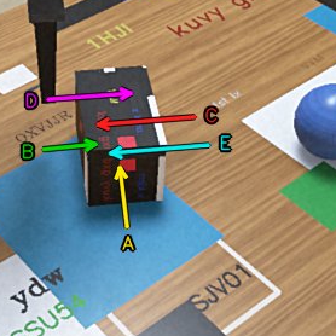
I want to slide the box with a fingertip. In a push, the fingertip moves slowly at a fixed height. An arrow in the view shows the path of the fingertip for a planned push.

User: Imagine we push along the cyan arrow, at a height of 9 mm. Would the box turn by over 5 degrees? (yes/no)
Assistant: no

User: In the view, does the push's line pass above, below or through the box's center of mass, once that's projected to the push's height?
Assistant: Through it

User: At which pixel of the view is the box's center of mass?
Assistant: (117, 134)
